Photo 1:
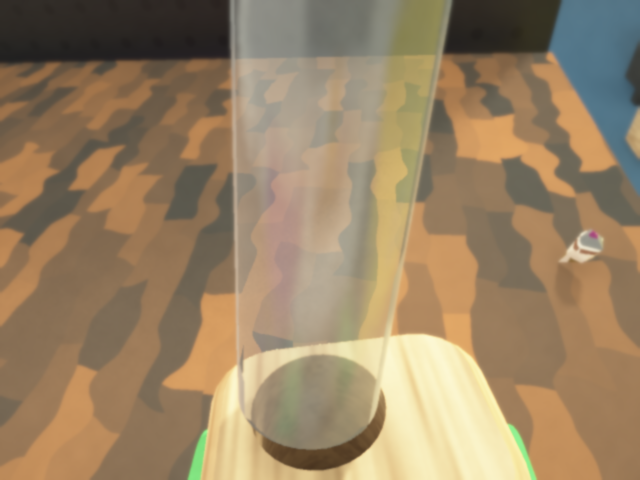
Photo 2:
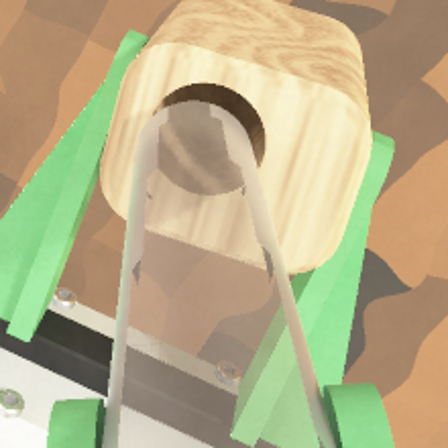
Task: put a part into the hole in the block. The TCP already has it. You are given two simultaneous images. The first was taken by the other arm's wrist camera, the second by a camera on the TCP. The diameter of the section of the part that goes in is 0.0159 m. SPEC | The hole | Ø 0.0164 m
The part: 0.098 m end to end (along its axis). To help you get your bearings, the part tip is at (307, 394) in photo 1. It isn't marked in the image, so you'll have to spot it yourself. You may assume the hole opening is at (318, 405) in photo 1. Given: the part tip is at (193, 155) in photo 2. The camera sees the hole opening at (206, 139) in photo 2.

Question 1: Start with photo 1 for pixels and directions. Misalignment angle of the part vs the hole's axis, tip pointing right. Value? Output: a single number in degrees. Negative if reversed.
-9.1
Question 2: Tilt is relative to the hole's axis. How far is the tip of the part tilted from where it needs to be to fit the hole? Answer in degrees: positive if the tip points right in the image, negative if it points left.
-9.1°
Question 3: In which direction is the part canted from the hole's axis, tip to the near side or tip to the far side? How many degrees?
Near side, 3.9°
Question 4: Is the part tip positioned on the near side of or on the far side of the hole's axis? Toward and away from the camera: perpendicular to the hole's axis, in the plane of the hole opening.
Near side
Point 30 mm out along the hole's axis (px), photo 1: (289, 181)
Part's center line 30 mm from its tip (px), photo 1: (328, 135)
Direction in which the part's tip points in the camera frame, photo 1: [-0.07, 0.88, 0.46]
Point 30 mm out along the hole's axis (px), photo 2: (170, 233)
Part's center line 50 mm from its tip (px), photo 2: (209, 355)
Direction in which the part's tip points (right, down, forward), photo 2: [0.05, -0.18, 0.98]
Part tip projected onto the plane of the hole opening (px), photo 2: (197, 146)
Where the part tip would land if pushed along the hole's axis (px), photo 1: (310, 415)
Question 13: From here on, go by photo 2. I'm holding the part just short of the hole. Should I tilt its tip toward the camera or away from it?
Toward the camera.
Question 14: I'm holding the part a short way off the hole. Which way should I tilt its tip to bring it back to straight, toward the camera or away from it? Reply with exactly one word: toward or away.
toward
